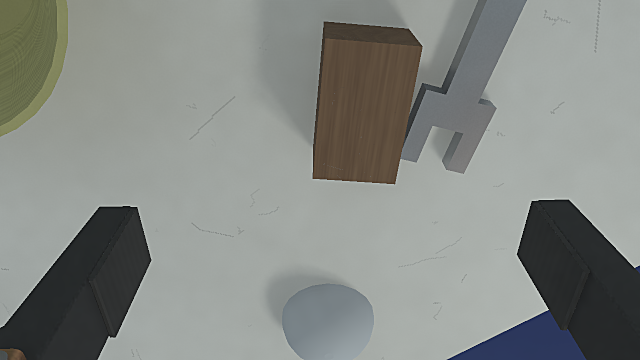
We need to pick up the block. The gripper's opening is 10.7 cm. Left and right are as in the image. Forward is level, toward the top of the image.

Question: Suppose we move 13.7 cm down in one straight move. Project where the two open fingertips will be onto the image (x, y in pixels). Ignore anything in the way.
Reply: (226, 77) and (423, 74)

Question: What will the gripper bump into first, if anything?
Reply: The wrench

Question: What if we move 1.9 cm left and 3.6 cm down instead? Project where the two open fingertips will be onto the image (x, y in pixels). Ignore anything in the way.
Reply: (124, 171) and (429, 166)

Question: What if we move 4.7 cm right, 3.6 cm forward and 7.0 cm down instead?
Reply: (311, 39) and (595, 36)

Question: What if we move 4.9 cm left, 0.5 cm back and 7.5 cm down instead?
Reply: (90, 135) and (339, 132)
